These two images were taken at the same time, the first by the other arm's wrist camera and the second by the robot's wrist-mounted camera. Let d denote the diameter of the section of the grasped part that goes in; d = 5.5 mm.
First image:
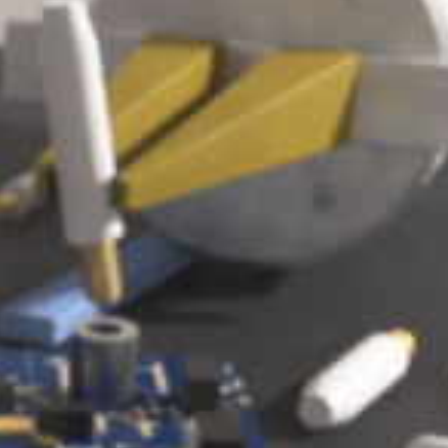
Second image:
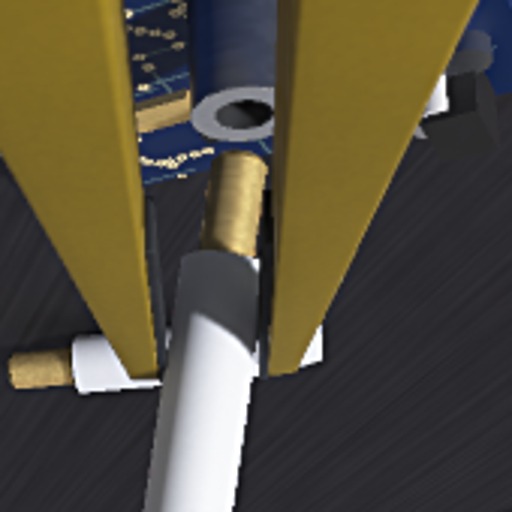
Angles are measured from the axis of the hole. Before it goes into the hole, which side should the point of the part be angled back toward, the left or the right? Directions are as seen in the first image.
It should be angled back toward the left.
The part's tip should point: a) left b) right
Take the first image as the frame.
a
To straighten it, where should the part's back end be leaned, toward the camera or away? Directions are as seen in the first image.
It should be leaned away from the camera.
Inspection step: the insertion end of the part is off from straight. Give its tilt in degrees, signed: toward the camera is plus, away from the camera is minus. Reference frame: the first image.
-3°
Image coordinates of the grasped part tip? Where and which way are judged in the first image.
(103, 301)
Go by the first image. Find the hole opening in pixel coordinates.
(104, 328)
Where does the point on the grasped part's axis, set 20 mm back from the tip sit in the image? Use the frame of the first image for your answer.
(86, 179)
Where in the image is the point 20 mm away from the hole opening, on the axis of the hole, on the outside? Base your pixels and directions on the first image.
(113, 206)
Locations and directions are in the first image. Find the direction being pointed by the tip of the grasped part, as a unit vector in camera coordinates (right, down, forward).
[0.18, 0.92, 0.36]
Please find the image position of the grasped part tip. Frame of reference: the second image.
(240, 157)
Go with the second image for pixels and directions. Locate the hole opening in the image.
(244, 114)
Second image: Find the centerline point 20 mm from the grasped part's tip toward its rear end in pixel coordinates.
(210, 354)
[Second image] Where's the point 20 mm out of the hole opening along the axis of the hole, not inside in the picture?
(251, 304)
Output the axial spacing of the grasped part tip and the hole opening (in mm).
4.5
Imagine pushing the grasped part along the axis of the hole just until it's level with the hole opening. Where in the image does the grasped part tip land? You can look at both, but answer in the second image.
(238, 115)
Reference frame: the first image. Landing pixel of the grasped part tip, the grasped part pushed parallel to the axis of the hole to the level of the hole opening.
(101, 328)
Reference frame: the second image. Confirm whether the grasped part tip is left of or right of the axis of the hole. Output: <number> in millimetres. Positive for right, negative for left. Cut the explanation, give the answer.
-0.6
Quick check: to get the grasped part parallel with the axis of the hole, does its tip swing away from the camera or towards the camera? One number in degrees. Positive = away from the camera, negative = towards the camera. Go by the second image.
5
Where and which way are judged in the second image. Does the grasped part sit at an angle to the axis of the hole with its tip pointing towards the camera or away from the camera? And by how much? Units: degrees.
5 degrees towards
